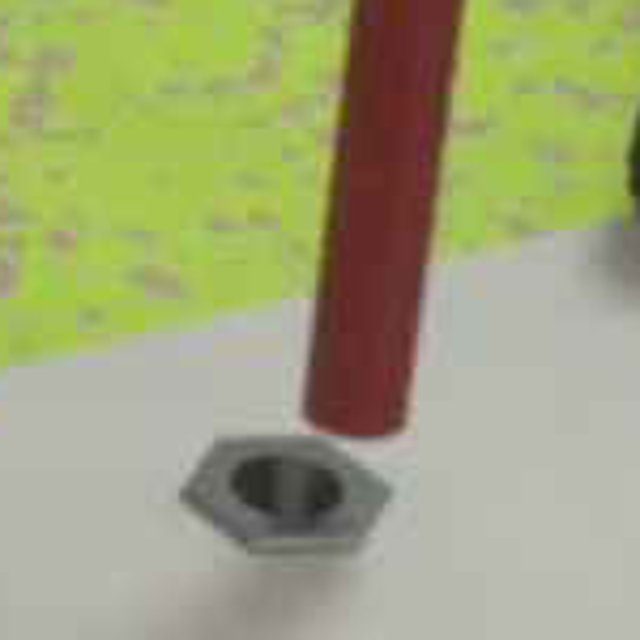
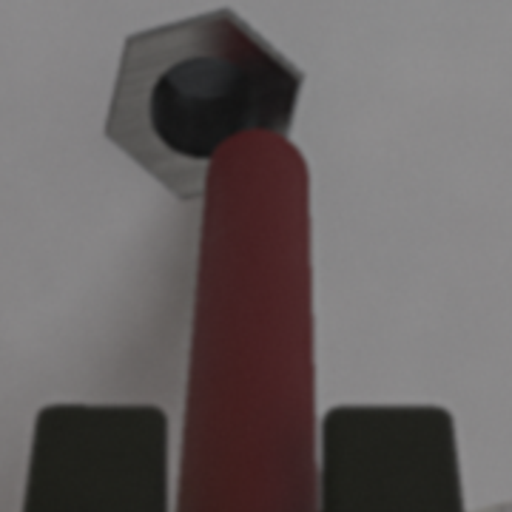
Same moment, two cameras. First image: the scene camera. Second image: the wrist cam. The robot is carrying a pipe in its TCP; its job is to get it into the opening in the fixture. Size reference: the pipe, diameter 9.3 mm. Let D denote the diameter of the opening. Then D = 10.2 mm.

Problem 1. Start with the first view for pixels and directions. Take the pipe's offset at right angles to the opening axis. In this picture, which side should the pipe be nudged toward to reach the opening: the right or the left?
It should be nudged toward the left.

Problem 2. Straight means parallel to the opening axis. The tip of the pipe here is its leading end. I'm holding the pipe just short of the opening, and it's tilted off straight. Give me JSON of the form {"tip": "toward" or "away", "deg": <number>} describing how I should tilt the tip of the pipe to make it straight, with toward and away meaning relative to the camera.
{"tip": "away", "deg": 5}

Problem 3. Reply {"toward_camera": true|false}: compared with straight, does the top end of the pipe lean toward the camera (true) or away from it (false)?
{"toward_camera": false}

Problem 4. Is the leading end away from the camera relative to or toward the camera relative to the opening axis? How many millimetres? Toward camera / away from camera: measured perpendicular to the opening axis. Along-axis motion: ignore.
toward, 2.8 mm

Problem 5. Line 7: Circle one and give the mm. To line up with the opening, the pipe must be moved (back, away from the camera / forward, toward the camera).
Back, away from the camera, 2.8 mm
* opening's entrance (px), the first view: (287, 486)
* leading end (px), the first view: (353, 415)
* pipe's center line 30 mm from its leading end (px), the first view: (397, 86)
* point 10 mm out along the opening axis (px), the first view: (299, 388)
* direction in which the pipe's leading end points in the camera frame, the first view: [-0.10, 0.83, 0.55]
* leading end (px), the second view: (257, 179)
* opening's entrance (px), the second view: (204, 108)
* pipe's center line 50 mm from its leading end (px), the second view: (250, 414)
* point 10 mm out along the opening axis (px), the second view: (201, 151)
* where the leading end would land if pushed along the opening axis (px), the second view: (257, 135)
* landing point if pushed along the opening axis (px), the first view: (340, 511)

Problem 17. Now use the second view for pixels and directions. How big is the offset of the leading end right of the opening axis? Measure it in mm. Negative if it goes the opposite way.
+5.0

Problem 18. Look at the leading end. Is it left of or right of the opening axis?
right
